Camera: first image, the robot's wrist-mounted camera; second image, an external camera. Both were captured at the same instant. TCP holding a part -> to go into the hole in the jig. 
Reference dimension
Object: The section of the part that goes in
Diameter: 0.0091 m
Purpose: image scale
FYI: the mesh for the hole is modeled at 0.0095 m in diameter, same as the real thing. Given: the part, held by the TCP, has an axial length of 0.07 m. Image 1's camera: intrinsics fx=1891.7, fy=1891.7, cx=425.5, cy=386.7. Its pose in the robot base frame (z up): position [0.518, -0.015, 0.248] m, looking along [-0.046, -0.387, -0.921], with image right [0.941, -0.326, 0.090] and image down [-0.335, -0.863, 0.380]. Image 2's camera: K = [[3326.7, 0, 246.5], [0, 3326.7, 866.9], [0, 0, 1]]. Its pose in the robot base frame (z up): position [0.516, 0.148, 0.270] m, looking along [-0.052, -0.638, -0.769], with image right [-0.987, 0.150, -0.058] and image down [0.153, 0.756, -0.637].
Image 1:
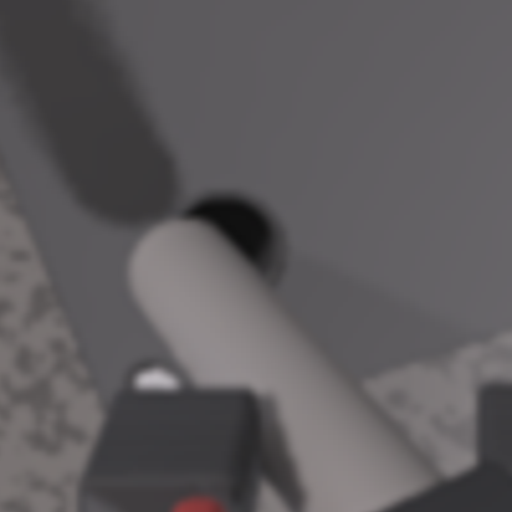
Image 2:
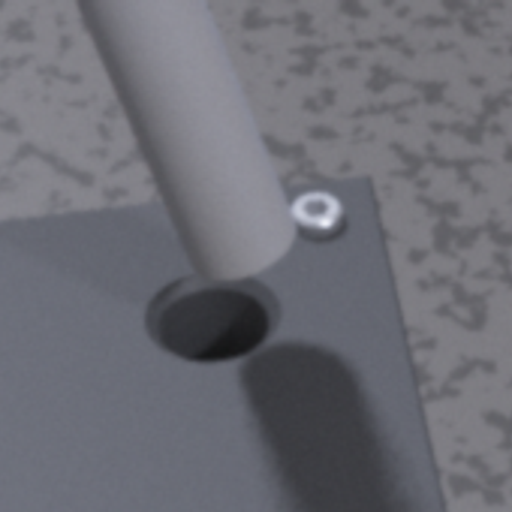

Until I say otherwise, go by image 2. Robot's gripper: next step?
Swing the part's back end 15.4 degrees right and 3.8 degrees closer to the camera, pivoting on its leading end. Move the part 3.0 mm left and 2.0 mm farther from the camera. Then guide it straight in.
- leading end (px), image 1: (182, 271)
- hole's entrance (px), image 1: (223, 250)
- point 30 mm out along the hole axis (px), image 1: (220, 376)
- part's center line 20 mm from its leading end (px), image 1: (248, 351)
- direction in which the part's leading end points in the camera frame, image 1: [-0.36, -0.35, 0.86]
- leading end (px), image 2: (243, 243)
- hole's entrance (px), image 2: (212, 316)
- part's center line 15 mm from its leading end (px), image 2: (180, 94)
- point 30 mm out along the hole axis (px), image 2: (186, 17)
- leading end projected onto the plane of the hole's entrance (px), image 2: (249, 328)
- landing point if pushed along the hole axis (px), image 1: (185, 238)
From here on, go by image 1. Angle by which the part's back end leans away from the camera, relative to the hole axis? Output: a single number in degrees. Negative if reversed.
-1.7
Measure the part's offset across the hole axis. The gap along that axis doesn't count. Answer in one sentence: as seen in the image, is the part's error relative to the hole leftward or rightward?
Its error is leftward.
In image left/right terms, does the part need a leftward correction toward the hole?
No
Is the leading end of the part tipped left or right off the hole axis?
left
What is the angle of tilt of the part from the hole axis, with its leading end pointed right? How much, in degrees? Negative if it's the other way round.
-15.8
